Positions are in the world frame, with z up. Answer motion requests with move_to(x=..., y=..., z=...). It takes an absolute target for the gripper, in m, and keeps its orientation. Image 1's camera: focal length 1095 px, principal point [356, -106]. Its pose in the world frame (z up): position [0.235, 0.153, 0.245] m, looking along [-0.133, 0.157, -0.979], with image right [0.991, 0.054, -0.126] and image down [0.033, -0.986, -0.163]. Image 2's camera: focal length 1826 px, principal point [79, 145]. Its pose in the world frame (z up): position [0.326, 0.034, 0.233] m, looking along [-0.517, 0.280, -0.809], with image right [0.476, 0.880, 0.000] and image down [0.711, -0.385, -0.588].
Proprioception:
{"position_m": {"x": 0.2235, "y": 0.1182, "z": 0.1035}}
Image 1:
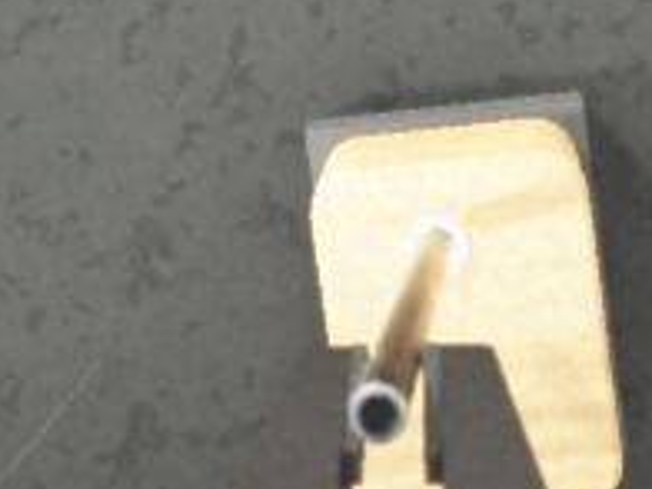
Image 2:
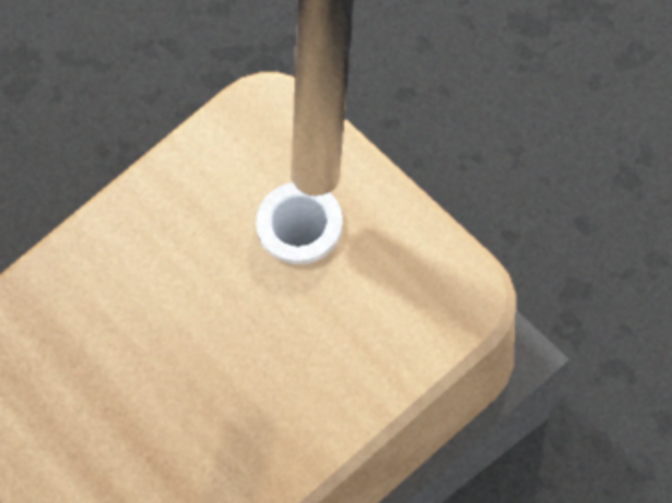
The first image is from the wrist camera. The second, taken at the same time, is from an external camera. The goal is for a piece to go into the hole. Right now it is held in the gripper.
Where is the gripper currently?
{"x": 0.2235, "y": 0.1182, "z": 0.1035}

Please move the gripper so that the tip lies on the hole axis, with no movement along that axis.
move_to(x=0.2238, y=0.1148, z=0.1026)
